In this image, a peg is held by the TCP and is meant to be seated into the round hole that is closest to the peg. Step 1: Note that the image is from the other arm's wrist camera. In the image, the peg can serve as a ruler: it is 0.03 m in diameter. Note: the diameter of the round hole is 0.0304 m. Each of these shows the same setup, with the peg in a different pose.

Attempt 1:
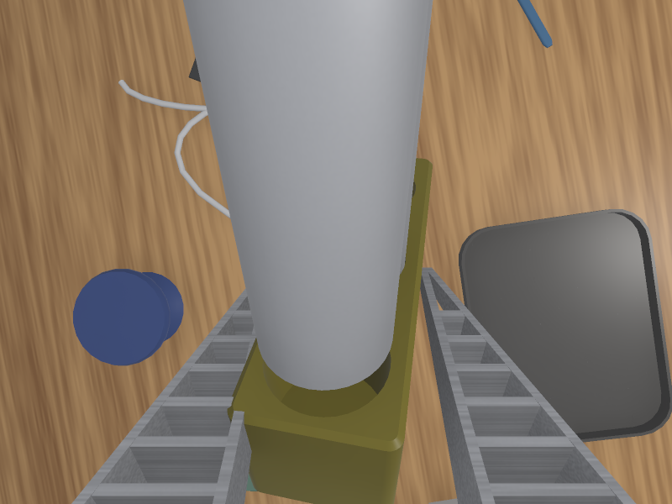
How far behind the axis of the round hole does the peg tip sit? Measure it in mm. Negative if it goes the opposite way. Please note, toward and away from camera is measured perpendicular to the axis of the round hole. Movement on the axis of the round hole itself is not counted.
0.0

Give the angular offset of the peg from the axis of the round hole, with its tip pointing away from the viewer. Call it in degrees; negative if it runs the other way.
0
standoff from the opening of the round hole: 10.5 mm

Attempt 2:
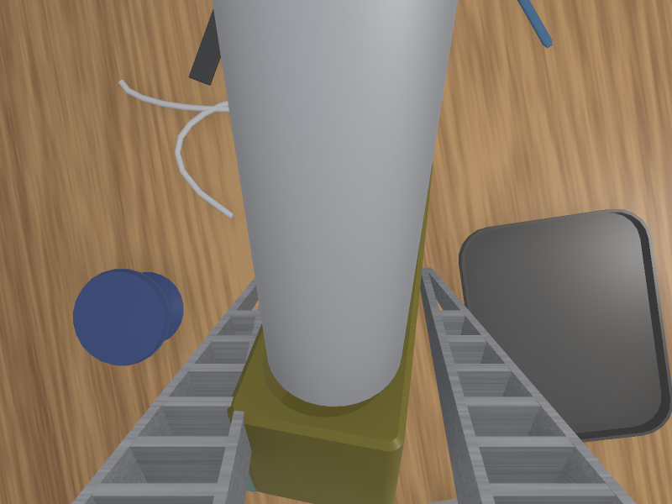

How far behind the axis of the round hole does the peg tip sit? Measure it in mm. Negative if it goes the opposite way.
-2.2

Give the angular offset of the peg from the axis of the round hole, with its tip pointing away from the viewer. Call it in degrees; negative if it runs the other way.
-1
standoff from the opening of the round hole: 7.5 mm

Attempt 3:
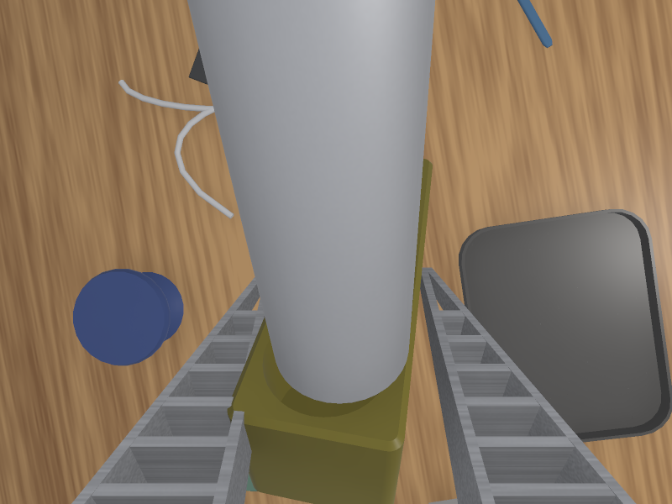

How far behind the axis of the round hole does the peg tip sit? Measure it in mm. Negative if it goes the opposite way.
-1.7

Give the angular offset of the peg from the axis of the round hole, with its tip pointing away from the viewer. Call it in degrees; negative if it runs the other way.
-1
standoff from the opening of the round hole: 7.8 mm
